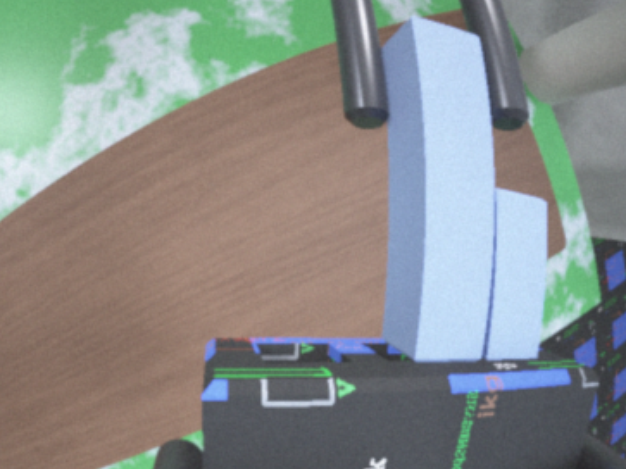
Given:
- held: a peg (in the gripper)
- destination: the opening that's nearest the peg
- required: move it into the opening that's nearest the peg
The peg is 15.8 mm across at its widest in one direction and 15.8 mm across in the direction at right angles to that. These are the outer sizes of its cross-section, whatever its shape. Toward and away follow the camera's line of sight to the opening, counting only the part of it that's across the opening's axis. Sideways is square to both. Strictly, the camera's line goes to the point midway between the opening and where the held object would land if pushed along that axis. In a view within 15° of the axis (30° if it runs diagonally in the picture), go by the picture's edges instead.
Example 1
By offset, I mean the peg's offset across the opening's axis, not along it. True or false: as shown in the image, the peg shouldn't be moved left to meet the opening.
False

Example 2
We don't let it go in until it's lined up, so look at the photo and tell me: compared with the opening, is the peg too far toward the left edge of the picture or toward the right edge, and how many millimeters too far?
Toward the right edge, 4.6 mm

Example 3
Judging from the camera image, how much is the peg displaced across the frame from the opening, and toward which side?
4.6 mm toward the right
